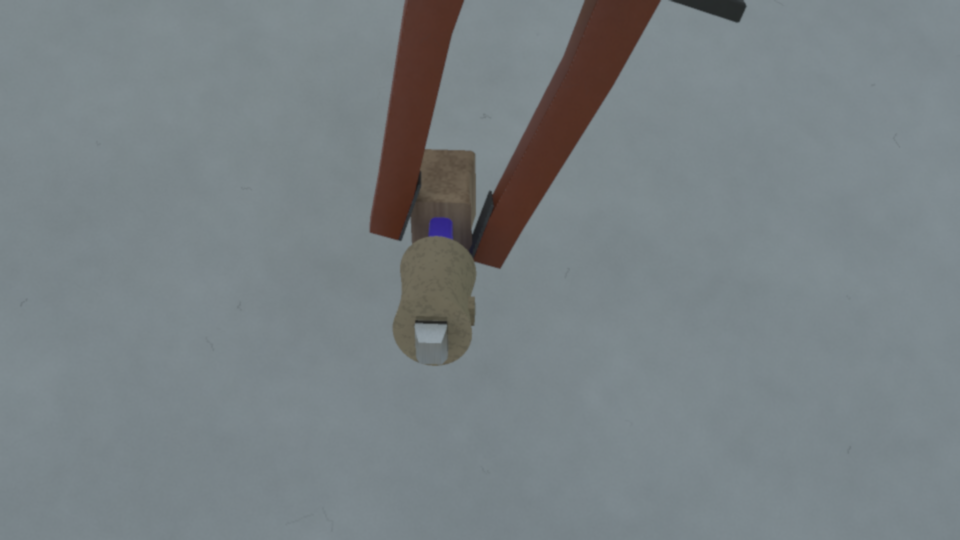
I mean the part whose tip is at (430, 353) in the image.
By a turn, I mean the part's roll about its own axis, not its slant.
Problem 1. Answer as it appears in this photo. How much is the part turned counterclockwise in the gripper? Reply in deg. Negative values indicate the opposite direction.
+19
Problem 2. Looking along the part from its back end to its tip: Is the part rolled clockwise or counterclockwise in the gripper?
Clockwise
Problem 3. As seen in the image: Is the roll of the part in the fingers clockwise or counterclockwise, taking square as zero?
Counterclockwise
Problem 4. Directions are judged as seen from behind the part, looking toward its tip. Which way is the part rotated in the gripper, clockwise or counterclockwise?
Clockwise
